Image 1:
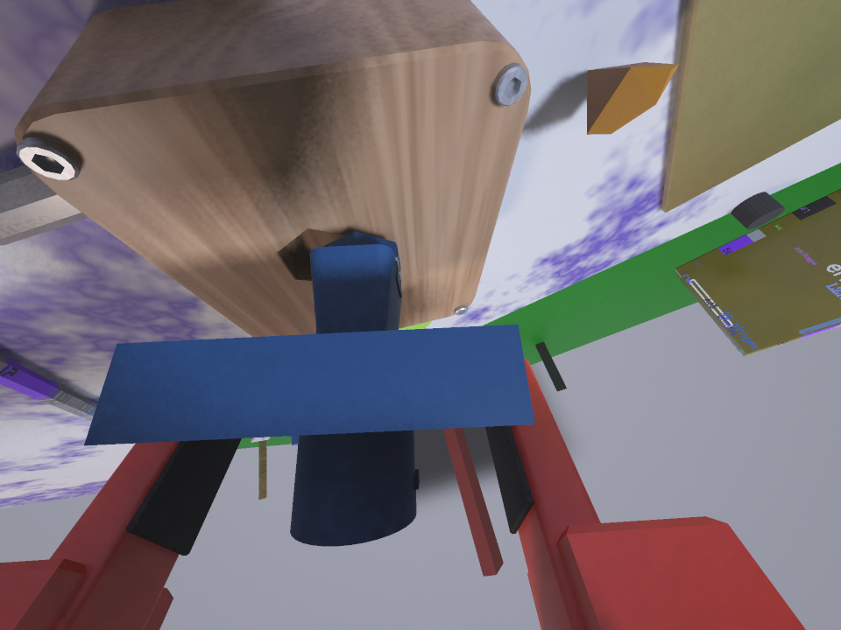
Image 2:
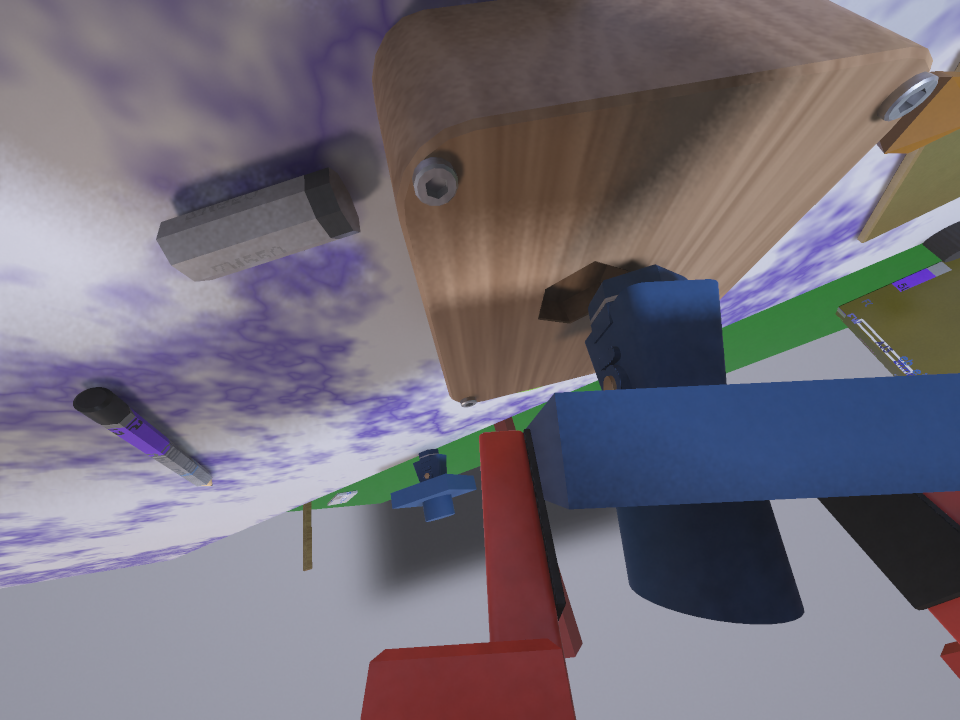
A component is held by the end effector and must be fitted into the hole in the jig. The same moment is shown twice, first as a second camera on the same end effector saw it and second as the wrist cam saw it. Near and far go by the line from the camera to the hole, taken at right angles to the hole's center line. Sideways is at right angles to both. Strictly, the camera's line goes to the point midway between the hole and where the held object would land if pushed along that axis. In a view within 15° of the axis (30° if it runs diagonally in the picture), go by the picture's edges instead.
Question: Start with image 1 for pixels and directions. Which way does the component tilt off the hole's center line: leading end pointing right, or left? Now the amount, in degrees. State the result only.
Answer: Right, 11 deg

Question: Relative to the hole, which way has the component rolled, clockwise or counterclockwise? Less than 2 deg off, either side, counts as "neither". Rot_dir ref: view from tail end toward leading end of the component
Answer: neither

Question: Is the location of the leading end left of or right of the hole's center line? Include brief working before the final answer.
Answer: Leading end at (363,254), hole at (323,259)
Gap along the axis ≈ 2.9 mm
Pushed straight in, it lands at (362,245)
Its miss has a component of 40.3 px right
Scale that way ≈ 4.22 px/mm
Offset = 40.3 / 4.22 = 9.5 mm
=> Right

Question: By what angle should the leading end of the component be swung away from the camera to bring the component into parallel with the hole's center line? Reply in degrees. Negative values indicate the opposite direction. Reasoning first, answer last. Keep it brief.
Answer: If it were straight, the component would be seen about 49° from end-on
It's seen about 58° from end-on
Its tail end leans 58 - 49 = 9° farther from the camera, so its leading end points closer to the camera
=> 9

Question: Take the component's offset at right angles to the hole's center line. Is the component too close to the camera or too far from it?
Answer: Too close

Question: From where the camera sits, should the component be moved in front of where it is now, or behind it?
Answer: behind

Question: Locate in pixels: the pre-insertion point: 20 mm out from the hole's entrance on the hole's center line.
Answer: (332,331)

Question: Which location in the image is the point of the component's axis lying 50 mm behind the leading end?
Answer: (357,497)

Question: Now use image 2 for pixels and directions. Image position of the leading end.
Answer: (633,291)

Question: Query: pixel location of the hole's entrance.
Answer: (581,296)

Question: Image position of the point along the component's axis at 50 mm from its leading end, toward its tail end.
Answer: (699,568)

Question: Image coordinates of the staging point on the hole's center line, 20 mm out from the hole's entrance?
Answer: (622,378)

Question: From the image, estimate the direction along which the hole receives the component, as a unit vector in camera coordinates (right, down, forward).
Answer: [-0.25, -0.86, 0.45]

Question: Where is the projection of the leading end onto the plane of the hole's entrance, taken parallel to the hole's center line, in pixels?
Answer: (627,280)

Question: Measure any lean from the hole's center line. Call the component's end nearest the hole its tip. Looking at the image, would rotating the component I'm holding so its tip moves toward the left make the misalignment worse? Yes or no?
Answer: No

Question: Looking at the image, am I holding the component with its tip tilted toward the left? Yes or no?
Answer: No
